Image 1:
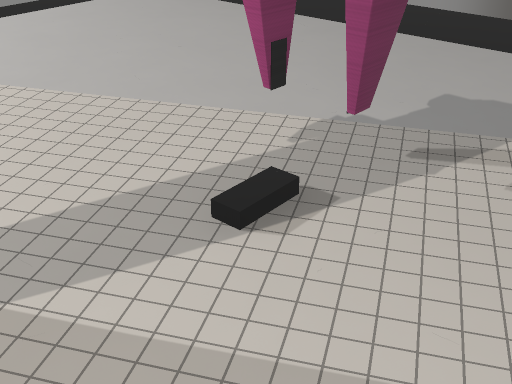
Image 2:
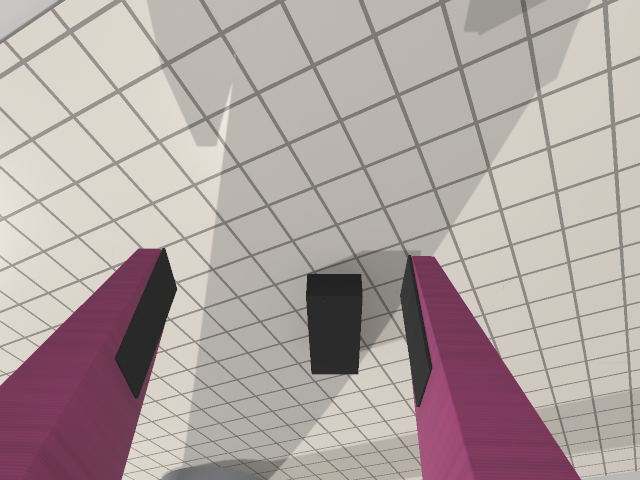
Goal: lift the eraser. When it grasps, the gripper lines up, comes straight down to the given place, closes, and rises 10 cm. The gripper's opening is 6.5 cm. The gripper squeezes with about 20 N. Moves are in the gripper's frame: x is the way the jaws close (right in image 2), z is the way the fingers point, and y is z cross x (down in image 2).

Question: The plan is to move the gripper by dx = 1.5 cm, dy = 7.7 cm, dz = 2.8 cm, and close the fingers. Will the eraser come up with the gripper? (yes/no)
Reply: no
